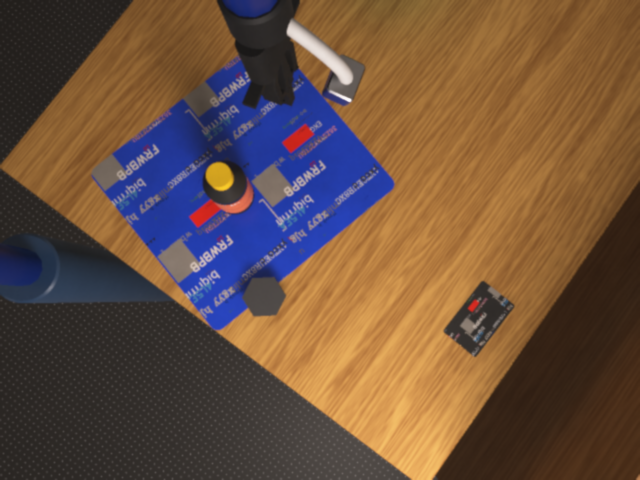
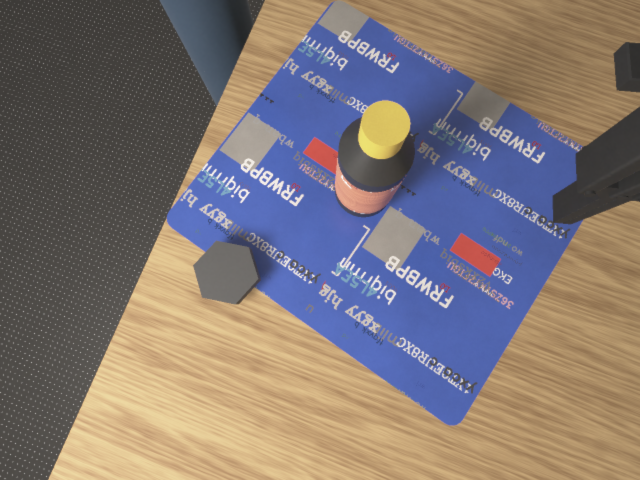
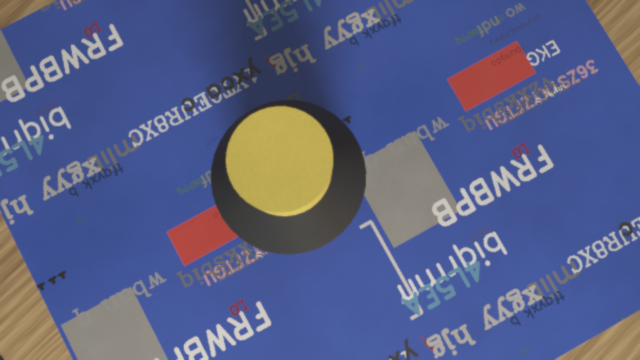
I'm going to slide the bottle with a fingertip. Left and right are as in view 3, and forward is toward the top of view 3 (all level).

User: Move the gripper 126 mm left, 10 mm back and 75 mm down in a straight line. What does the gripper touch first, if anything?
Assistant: Nothing
